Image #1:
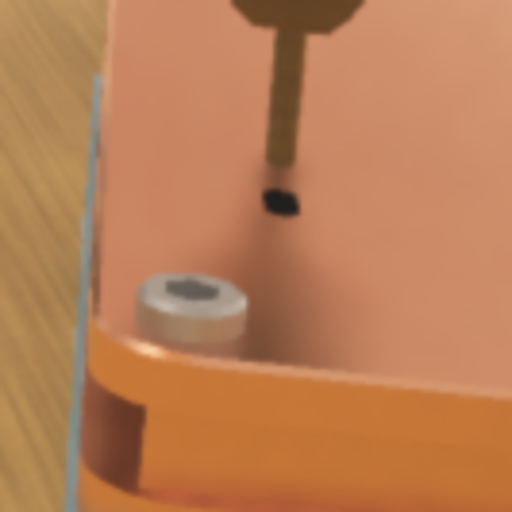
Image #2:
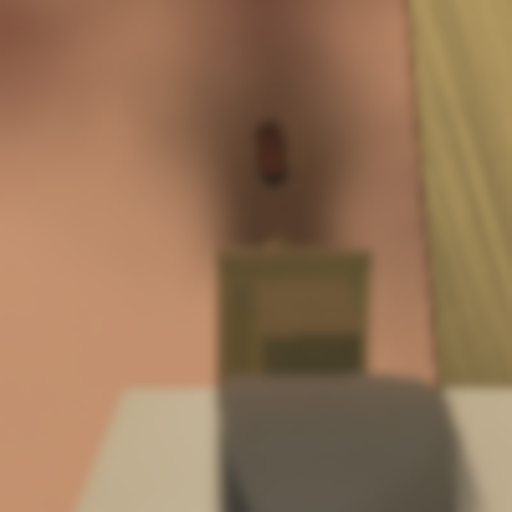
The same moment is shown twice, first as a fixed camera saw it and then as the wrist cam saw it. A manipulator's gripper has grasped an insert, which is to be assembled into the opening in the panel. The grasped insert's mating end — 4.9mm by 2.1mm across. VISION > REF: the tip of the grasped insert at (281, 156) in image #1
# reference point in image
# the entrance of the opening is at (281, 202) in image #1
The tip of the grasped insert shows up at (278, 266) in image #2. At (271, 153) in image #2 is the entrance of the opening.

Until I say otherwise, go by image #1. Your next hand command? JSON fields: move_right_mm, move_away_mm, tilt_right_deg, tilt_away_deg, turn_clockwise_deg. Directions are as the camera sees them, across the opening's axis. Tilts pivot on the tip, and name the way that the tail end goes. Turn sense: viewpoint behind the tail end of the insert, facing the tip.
{"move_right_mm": 0.3, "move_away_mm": -8.9, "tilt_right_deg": 2, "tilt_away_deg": 0, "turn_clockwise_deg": -5}
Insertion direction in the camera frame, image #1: [-0.15, 0.85, 0.51]
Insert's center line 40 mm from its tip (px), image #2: (324, 492)
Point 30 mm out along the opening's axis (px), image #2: (288, 280)
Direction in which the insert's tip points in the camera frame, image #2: [-0.03, -0.15, 0.99]
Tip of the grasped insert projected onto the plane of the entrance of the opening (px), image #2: (278, 265)
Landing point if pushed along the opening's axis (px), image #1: (280, 158)
